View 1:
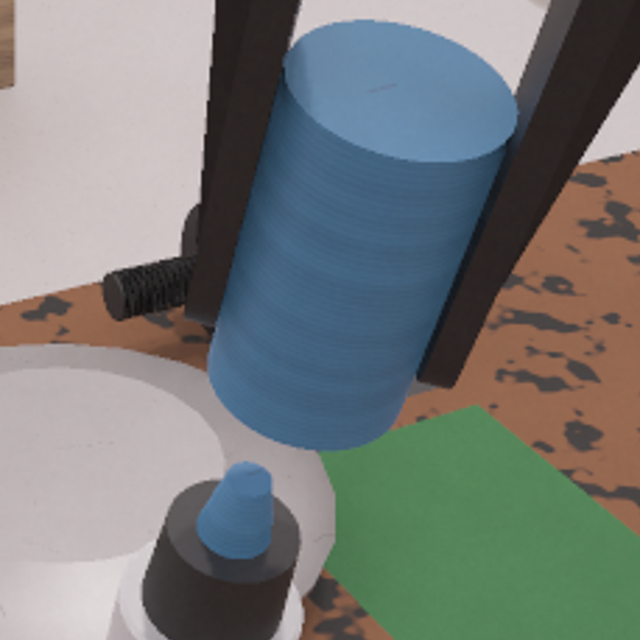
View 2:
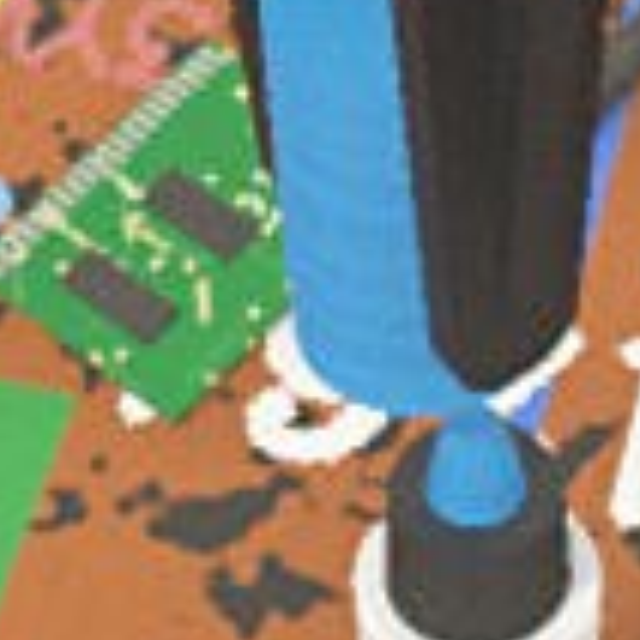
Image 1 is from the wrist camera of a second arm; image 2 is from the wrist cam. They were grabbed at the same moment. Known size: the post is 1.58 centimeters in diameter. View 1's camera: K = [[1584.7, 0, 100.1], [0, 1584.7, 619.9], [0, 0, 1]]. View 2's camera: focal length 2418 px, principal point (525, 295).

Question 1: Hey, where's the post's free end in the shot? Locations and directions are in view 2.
(474, 424)
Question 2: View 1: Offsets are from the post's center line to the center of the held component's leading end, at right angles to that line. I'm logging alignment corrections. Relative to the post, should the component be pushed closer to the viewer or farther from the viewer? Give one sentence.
It should be pushed closer to the viewer.
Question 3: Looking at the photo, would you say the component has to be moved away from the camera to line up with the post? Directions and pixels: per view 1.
No
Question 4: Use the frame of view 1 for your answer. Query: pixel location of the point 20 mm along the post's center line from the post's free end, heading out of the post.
(297, 328)
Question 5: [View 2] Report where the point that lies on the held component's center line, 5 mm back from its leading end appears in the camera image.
(419, 274)
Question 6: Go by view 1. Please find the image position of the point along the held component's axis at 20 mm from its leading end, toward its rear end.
(361, 210)
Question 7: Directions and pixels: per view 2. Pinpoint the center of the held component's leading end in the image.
(421, 320)
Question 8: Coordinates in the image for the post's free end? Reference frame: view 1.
(249, 479)
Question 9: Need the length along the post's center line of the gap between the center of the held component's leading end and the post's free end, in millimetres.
11.8
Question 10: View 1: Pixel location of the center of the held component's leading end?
(304, 380)
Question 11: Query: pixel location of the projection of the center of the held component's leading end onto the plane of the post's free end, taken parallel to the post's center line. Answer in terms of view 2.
(426, 422)
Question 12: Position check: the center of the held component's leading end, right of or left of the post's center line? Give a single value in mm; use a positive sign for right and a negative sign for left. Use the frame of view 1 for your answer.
2.2
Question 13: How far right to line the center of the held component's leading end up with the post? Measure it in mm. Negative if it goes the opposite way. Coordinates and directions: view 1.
-2.2
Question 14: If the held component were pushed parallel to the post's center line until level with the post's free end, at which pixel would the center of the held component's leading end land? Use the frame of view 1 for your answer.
(276, 465)
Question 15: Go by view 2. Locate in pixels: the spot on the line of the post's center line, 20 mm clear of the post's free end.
(469, 245)
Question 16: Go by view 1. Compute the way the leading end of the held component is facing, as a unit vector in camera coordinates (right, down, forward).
[-0.14, 0.61, 0.78]
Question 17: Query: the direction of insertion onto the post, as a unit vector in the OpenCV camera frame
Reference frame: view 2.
[0.00, 0.68, 0.74]
